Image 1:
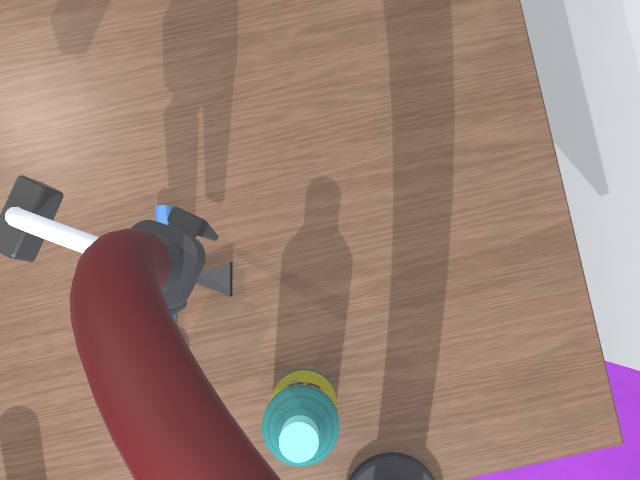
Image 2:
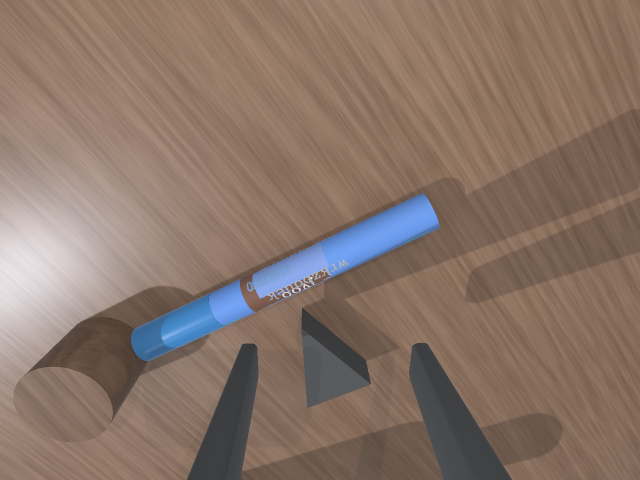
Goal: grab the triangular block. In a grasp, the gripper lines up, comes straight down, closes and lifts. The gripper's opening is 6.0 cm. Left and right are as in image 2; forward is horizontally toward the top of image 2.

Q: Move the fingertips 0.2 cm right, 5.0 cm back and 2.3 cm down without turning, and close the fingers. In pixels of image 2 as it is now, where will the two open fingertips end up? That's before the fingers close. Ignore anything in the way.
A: (274, 415) and (395, 414)

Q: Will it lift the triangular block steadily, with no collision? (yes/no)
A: no

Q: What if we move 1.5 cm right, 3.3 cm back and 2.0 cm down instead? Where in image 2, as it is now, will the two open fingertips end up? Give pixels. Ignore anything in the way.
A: (299, 390) and (426, 390)
